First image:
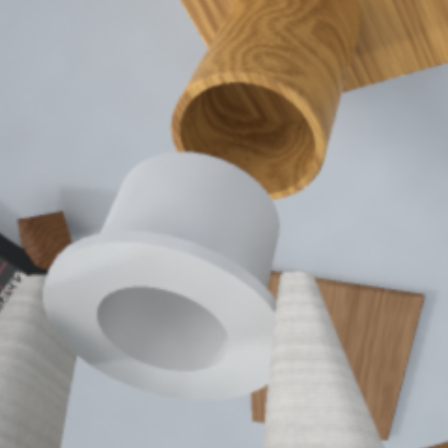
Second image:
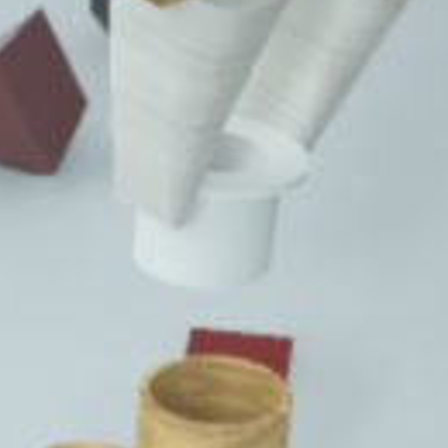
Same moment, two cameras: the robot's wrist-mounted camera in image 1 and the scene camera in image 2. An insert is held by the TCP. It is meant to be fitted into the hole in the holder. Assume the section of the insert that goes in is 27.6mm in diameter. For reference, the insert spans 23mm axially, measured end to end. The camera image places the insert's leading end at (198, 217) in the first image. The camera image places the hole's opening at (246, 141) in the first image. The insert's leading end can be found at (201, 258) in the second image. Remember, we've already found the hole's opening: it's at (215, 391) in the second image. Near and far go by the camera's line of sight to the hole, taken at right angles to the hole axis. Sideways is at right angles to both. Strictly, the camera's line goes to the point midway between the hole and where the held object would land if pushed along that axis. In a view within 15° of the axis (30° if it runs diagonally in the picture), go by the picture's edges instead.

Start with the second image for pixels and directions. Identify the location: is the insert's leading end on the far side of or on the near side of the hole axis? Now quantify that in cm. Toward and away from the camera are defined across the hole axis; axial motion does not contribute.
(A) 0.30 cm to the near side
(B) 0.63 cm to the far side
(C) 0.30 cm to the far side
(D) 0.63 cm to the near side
C
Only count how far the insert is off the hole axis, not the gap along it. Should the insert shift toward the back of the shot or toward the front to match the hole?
Toward the front
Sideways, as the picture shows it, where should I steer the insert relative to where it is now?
Further right
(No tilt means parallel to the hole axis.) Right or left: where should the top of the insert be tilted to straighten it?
left
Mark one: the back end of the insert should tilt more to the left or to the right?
left
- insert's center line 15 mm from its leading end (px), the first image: (175, 287)
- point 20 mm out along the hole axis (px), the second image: (223, 303)
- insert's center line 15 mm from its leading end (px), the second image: (209, 189)
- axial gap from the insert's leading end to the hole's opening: 2.83 cm
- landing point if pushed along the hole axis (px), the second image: (191, 382)
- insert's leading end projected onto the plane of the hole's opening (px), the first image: (239, 116)
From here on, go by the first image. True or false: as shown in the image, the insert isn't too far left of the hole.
False
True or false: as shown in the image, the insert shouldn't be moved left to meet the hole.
True
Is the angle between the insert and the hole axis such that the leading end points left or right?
left
